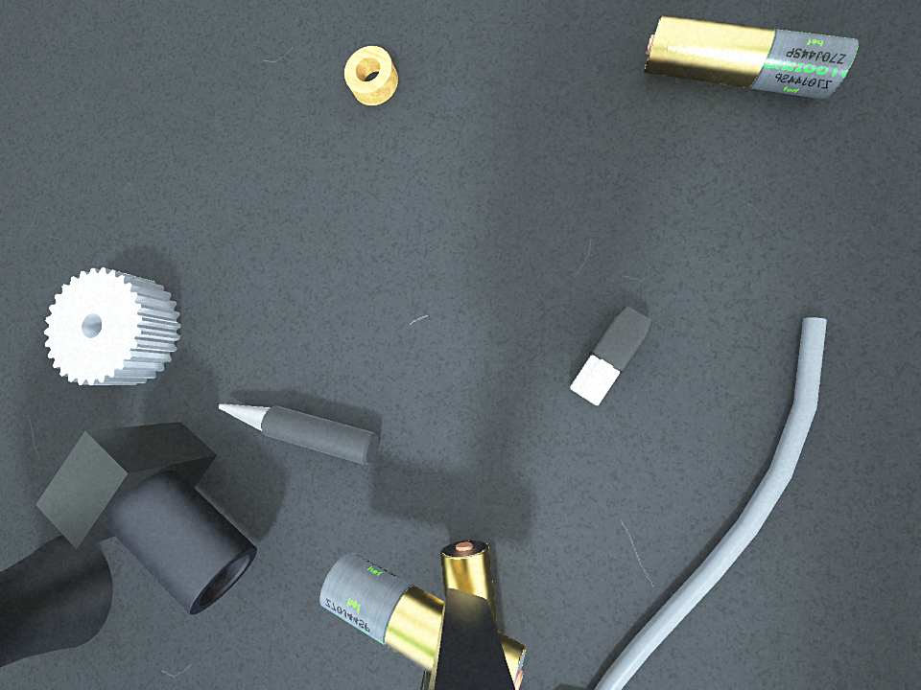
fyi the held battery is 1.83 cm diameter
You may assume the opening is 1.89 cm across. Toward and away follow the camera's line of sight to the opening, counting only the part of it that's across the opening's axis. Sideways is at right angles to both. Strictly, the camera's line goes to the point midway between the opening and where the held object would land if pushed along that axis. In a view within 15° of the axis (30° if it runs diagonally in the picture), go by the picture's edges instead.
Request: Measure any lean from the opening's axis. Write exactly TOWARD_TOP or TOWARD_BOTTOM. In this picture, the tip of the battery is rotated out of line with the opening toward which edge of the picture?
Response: TOWARD_BOTTOM
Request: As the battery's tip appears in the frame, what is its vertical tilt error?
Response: Tip tilted down
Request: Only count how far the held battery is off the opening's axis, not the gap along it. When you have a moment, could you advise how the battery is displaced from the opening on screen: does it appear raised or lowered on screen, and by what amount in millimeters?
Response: Raised, 23.5 mm
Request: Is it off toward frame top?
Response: Yes
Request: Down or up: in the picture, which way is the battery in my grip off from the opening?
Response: up
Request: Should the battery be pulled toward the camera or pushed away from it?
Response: pushed
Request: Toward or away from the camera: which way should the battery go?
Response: Away from the camera
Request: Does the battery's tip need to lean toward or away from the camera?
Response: It needs to lean toward the camera.
